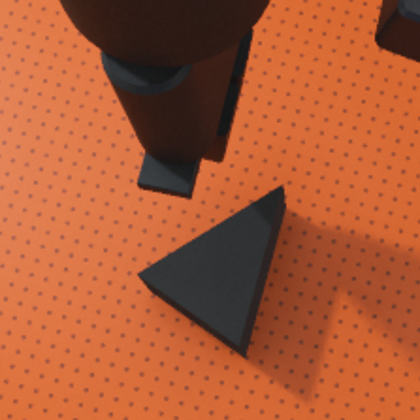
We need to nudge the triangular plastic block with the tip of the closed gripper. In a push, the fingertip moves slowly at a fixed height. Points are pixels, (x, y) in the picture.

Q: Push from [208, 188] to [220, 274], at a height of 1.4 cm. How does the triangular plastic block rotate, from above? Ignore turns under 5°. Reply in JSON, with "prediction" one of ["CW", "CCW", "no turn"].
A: {"prediction": "no turn"}
